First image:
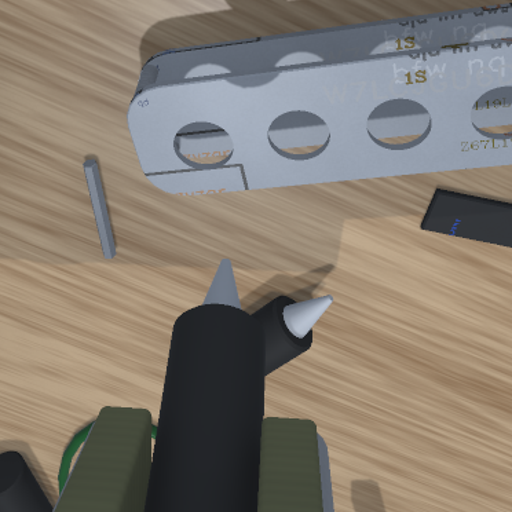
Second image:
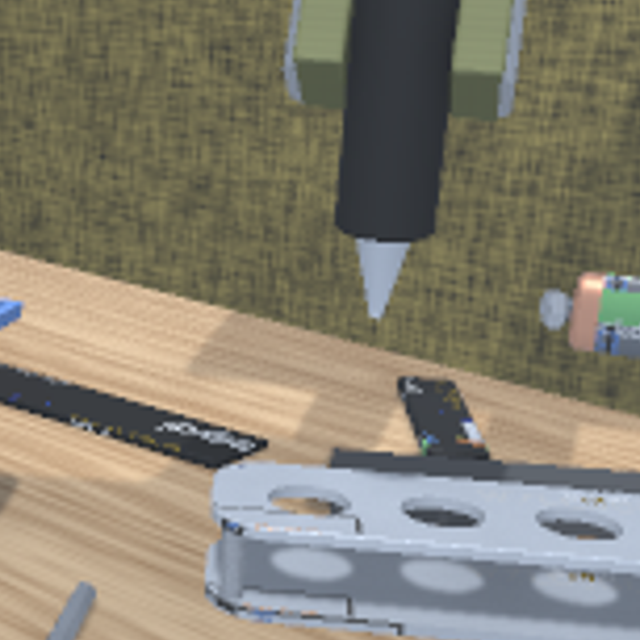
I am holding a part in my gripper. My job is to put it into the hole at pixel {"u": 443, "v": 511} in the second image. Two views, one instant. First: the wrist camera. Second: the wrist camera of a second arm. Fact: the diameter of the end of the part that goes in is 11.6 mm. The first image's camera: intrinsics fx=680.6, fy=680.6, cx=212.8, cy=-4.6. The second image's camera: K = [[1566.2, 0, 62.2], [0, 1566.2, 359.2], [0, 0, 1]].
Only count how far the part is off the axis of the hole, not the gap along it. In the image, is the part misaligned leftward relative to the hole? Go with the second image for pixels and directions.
Yes

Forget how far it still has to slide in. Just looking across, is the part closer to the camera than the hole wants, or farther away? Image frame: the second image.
closer

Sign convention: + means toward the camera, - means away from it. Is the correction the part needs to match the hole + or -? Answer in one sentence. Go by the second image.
The correction is -.

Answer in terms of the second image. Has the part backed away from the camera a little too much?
No

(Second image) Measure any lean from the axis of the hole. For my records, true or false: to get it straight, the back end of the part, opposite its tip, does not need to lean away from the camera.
False

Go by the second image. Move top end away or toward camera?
away
